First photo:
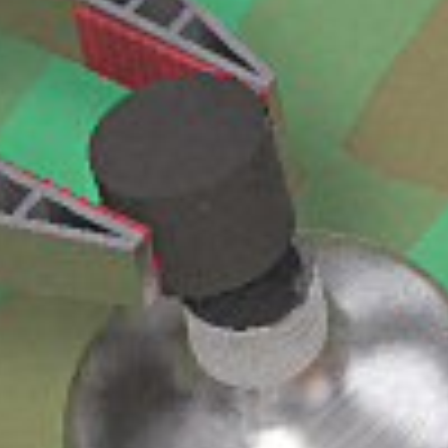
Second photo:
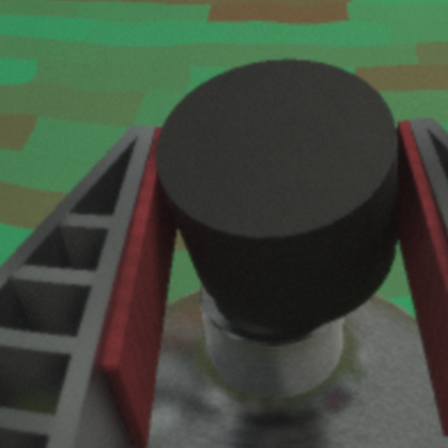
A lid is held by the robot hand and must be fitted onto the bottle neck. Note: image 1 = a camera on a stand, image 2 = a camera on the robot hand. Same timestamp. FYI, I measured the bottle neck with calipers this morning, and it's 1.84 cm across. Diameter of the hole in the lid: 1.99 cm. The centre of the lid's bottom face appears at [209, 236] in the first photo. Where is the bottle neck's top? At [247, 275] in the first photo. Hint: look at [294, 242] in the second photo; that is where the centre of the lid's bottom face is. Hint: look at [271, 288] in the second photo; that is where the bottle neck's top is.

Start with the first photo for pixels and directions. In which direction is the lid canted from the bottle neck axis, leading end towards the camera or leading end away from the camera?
Towards

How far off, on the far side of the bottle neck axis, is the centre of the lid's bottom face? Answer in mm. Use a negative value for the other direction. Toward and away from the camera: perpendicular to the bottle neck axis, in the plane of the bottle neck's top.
-0.5

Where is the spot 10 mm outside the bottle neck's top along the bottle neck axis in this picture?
[237, 231]

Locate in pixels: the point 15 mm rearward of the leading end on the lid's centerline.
[182, 153]

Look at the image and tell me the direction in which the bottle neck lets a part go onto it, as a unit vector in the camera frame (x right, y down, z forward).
[0.03, 0.70, 0.72]

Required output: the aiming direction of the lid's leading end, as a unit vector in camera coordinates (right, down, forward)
[0.14, 0.80, 0.58]

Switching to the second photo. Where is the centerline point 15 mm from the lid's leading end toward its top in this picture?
[278, 159]

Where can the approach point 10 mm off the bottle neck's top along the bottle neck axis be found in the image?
[267, 235]

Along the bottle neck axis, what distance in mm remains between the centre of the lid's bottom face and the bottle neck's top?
11.1 mm

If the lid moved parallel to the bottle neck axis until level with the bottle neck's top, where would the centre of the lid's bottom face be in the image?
[296, 301]

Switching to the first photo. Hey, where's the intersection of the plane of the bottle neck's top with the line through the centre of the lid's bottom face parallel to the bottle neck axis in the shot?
[220, 285]
